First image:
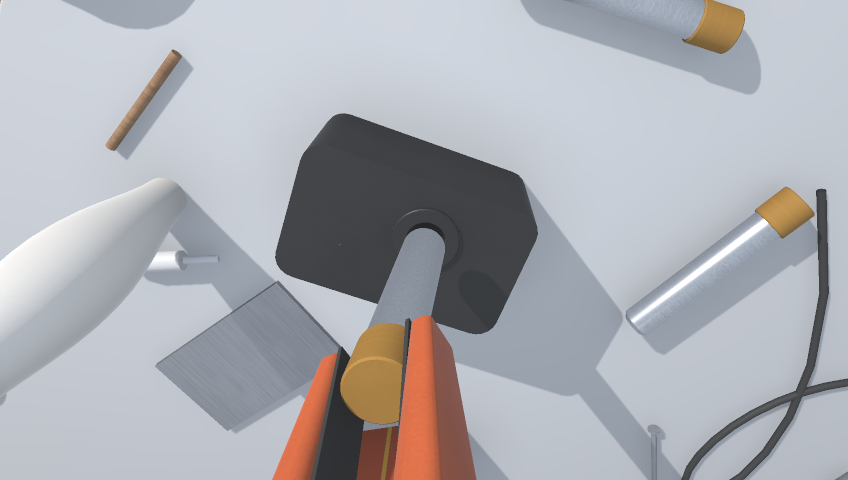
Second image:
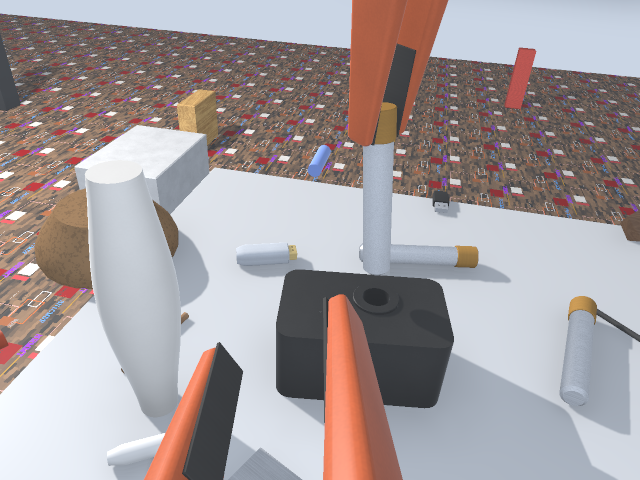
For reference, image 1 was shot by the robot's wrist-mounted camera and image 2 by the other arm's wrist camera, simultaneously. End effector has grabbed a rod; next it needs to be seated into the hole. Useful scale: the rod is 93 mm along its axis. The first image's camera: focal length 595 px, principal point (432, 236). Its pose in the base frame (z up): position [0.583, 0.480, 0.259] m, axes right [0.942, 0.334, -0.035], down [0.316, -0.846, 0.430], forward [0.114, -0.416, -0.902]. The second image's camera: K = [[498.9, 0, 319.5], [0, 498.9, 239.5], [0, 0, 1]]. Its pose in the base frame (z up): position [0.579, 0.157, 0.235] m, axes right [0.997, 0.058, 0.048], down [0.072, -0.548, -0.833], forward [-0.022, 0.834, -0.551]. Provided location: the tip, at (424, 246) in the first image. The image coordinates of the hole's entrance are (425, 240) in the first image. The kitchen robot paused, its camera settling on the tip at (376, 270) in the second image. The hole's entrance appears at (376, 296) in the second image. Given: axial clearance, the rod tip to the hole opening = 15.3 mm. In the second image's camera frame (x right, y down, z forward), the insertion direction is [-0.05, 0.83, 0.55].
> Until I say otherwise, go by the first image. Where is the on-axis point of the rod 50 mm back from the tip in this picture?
(405, 306)

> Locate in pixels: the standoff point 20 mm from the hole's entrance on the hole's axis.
(422, 265)

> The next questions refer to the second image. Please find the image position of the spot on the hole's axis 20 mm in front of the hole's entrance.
(380, 269)

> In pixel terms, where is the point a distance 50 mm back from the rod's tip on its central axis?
(377, 188)

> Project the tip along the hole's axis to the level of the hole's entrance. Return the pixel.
(373, 290)

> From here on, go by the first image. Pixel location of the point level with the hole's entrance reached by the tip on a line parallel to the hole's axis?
(426, 228)

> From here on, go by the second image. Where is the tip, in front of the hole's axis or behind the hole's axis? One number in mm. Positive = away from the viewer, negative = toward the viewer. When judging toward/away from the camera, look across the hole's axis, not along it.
5

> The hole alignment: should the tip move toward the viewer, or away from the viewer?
Toward

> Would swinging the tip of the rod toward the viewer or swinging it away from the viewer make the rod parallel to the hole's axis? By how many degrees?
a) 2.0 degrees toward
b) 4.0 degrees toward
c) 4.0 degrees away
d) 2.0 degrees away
c

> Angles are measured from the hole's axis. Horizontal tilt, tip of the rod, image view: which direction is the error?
Right

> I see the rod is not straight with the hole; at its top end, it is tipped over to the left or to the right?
It is tipped to the left.
